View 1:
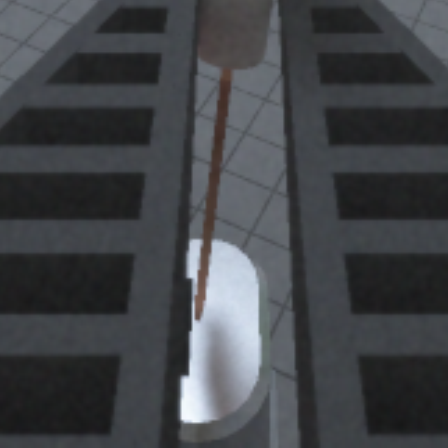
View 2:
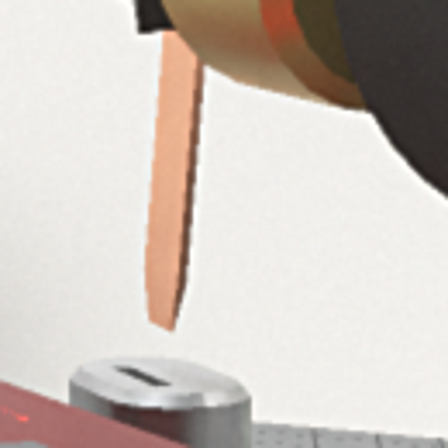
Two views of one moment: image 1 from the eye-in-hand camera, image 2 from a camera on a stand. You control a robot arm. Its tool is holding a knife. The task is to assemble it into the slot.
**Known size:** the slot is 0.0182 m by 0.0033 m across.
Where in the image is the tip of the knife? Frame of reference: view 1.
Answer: (201, 292)

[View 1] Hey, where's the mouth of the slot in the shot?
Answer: (181, 324)

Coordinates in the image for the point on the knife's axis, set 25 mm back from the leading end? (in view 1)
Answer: (213, 183)

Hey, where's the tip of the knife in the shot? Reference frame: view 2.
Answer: (160, 326)

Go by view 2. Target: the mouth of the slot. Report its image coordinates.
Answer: (142, 376)

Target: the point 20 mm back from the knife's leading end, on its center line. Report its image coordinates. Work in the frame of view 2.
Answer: (171, 200)

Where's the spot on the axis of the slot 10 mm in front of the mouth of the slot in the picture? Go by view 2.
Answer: (141, 313)

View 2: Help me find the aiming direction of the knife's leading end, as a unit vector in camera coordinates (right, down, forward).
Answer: [-0.12, 0.95, 0.29]

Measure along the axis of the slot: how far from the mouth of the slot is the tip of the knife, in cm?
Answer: 0.78 cm

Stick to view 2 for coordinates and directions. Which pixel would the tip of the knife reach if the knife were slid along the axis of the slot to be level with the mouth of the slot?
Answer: (161, 375)

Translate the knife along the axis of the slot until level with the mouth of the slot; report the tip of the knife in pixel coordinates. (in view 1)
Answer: (201, 324)

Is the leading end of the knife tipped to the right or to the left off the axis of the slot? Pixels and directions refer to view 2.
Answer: left

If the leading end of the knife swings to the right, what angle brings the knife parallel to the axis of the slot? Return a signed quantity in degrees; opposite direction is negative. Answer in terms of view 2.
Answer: +5

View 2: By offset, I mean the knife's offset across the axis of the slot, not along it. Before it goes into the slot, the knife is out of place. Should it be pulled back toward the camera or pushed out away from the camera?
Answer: Pulled back

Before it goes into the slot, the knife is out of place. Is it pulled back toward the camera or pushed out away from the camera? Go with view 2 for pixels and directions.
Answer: Pushed out

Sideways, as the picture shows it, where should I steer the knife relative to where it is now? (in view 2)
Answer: Further left

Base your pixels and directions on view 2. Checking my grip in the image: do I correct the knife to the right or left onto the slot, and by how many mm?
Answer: Left, 3.1 mm

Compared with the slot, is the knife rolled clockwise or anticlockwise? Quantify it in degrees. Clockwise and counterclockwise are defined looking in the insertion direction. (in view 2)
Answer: 4° clockwise

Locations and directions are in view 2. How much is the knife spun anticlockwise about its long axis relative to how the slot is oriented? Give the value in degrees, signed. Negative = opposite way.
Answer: -4

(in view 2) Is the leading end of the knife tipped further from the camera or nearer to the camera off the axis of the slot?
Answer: nearer
